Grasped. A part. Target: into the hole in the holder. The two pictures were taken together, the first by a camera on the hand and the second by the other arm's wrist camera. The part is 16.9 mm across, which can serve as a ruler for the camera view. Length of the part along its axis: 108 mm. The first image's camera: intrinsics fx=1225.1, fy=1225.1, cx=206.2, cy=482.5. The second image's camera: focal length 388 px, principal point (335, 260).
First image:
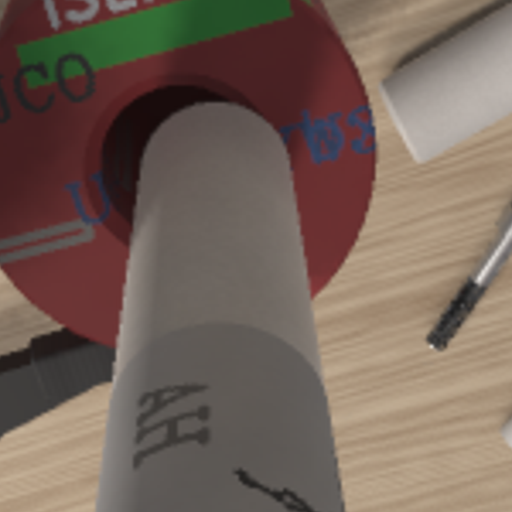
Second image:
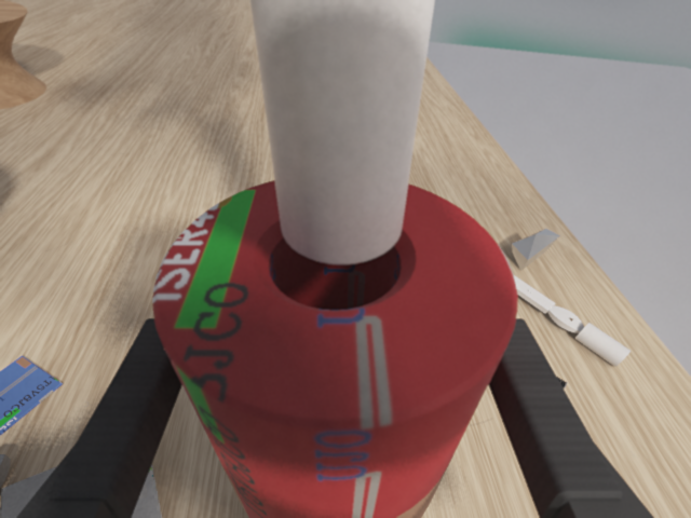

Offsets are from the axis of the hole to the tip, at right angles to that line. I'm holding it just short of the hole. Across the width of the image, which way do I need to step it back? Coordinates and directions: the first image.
To the left.

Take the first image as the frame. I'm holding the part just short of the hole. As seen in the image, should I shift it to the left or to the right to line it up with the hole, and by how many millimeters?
To the left, 3.8 mm

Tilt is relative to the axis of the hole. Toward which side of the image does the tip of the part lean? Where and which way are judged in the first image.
Right

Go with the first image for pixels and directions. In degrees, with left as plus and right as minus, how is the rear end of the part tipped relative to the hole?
+3°

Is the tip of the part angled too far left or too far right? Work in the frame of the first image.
Too far right
